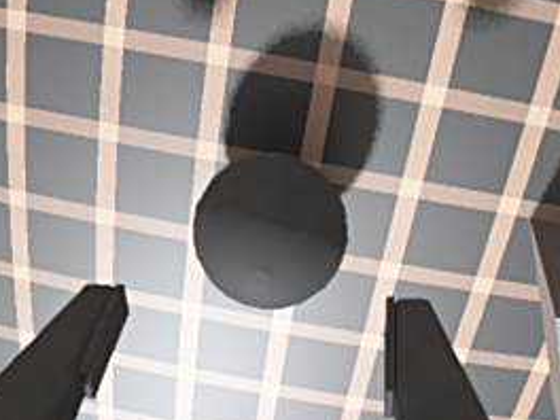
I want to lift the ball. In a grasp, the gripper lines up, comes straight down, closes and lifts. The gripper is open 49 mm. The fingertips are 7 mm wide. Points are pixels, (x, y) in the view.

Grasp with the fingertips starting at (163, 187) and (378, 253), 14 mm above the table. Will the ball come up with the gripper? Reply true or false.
true
